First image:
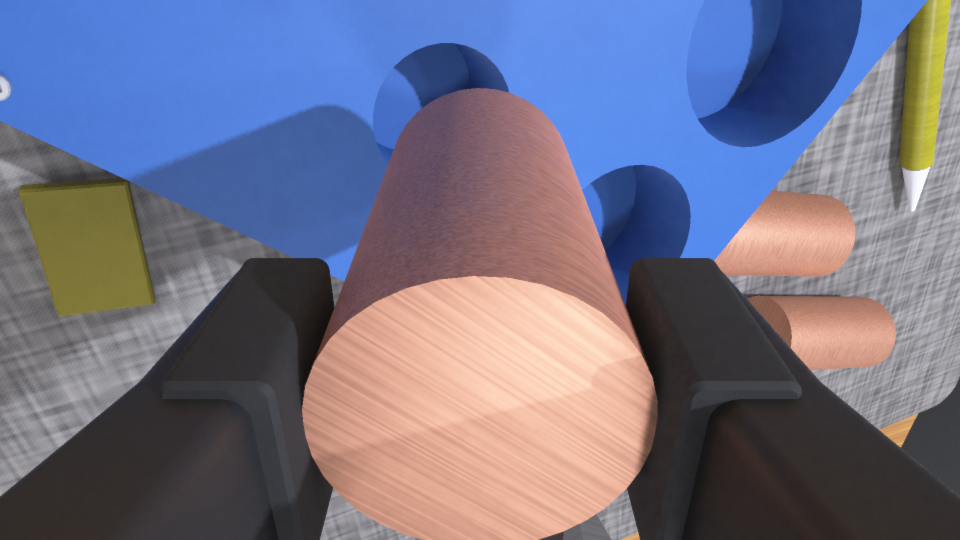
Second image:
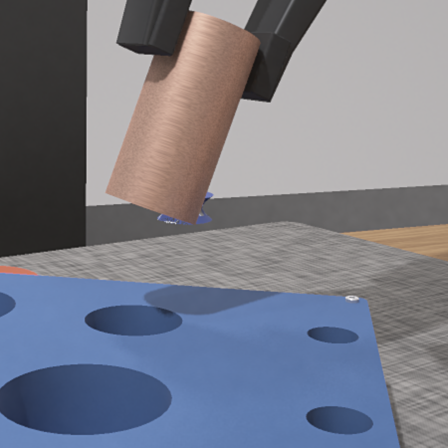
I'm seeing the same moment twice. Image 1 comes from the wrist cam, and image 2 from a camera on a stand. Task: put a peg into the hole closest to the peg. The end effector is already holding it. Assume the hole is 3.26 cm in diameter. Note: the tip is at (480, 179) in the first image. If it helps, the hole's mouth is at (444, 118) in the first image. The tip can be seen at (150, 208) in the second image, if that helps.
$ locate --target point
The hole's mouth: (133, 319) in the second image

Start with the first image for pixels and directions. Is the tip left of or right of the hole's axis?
left
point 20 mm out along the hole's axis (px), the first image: (475, 145)
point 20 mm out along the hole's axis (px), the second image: (134, 261)
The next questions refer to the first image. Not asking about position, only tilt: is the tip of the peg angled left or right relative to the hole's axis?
right
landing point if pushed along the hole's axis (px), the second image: (148, 317)
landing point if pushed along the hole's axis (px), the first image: (420, 122)
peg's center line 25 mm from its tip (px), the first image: (480, 243)
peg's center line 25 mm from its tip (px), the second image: (176, 136)
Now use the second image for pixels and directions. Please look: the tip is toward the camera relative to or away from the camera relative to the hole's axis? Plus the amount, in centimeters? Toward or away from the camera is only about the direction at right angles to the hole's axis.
away, 0.28 cm
